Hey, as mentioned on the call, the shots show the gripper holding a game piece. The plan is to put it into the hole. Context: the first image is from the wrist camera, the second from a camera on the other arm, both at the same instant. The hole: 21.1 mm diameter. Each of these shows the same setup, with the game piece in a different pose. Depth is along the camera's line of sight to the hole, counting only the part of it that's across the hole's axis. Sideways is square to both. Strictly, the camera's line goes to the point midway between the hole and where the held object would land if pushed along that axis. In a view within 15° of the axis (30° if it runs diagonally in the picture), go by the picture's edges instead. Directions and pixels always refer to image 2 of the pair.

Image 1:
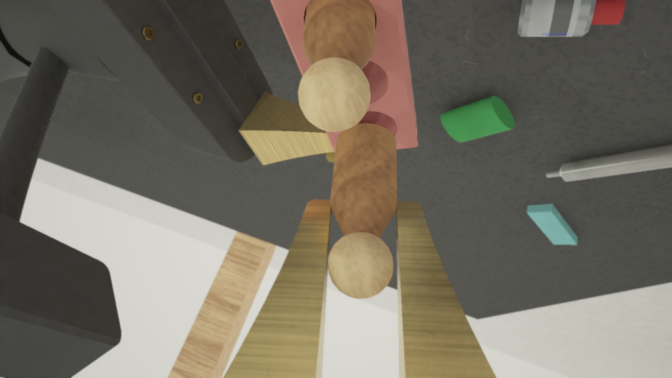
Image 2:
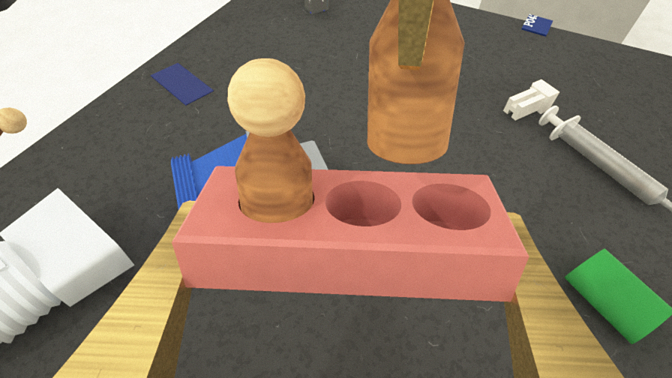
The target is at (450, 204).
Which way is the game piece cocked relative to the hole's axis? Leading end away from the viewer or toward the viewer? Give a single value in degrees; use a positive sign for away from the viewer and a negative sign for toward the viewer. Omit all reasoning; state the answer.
1
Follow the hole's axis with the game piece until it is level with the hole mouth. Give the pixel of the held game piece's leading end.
(399, 200)
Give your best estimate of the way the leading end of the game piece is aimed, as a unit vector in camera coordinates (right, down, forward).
[0.03, 0.81, 0.58]
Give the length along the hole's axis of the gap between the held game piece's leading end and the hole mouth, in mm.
17.6 mm

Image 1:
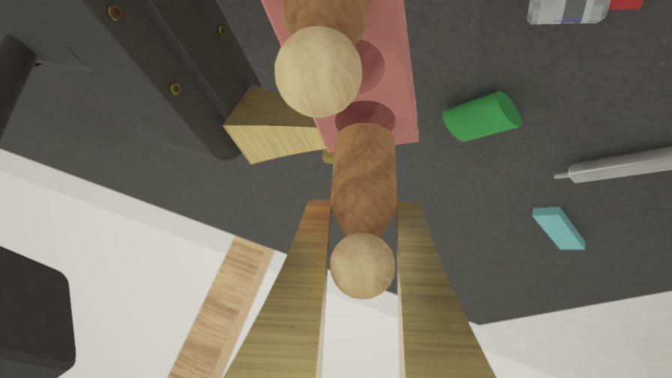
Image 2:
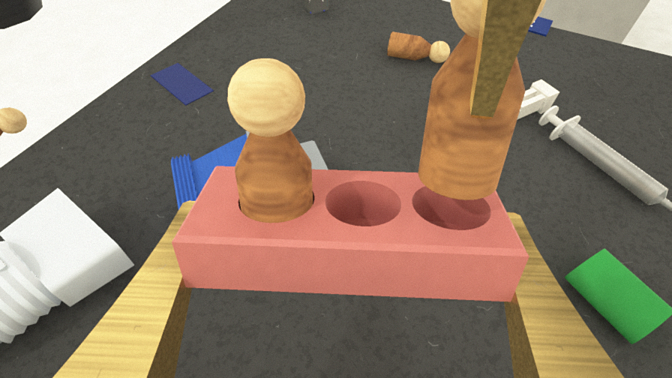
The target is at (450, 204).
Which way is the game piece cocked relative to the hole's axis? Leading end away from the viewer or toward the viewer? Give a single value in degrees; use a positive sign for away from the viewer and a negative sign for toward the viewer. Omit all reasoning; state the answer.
0
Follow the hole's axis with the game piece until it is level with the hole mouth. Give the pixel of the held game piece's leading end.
(450, 204)
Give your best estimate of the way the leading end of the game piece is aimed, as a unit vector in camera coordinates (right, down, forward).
[-0.01, 0.82, 0.57]
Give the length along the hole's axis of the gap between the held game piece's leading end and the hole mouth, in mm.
8.7 mm
